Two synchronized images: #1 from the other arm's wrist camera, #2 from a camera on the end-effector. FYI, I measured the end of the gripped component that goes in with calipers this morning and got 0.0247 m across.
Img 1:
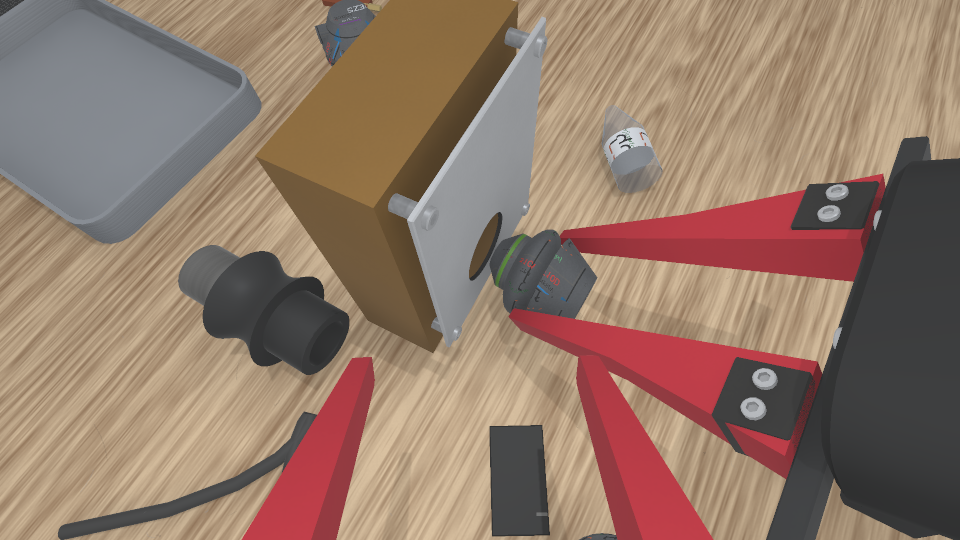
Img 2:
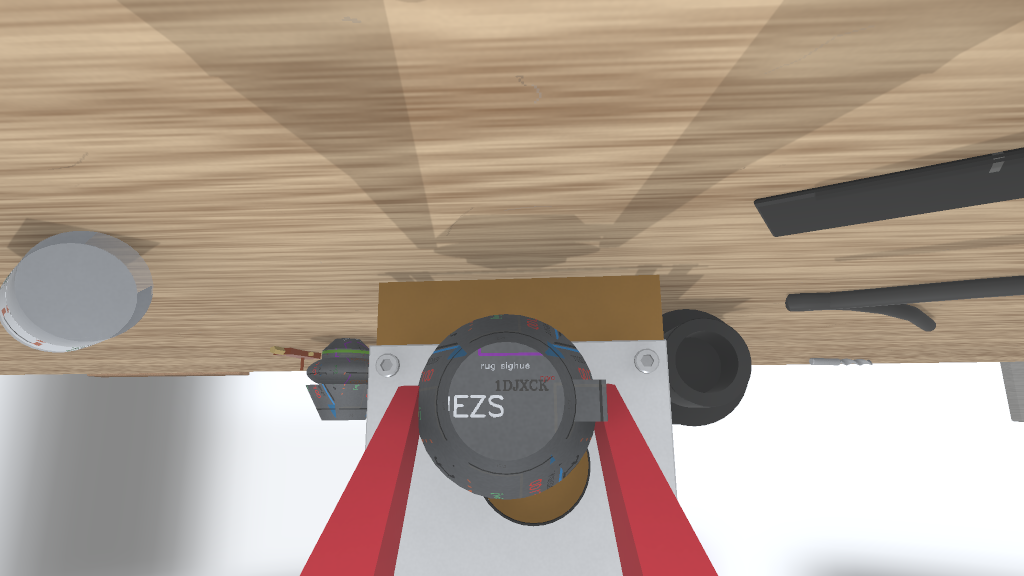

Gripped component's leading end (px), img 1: [497, 253]
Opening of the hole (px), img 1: [486, 246]
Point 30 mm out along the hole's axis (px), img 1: [556, 277]
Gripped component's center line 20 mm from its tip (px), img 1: [539, 275]
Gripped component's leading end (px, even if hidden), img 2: [506, 406]
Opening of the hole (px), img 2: [532, 464]
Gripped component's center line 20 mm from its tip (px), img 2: [506, 403]
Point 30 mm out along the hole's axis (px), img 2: [525, 478]
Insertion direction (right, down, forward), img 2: [0.08, 0.21, 0.97]
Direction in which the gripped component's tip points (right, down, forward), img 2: [-0.01, 0.24, 0.97]
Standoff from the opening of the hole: 2 mm
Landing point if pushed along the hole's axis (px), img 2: [507, 406]
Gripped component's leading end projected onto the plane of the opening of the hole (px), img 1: [493, 251]
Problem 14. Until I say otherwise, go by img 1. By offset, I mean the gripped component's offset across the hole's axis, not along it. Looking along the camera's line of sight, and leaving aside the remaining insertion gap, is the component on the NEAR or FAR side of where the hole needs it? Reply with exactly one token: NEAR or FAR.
FAR
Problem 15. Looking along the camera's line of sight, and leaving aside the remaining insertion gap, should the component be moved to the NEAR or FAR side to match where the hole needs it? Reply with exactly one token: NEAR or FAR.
NEAR
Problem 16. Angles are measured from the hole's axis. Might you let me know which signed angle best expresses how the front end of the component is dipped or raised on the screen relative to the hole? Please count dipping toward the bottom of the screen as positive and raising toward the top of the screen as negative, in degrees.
-5°
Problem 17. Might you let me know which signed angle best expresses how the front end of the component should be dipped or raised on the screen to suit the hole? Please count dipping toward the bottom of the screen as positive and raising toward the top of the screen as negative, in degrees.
+5°
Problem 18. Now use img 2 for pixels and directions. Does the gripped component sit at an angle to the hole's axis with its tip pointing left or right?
Left
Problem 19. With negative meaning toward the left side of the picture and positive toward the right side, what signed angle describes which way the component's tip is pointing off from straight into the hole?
-5°
